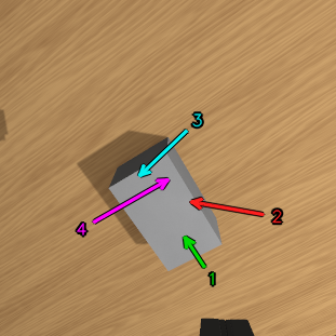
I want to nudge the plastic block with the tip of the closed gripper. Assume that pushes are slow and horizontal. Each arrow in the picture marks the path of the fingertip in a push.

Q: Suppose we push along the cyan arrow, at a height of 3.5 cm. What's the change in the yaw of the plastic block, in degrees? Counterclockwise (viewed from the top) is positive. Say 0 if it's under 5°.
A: 27
